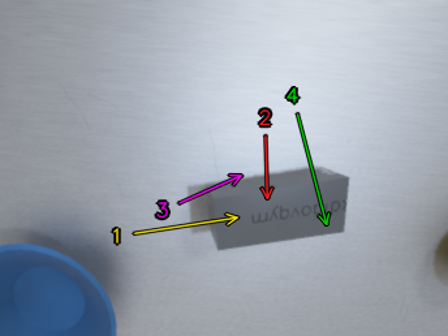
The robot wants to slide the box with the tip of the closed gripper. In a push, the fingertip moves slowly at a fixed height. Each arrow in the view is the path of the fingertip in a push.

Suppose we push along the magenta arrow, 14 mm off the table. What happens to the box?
It slides, and turns clockwise by about 20° (seen from above).
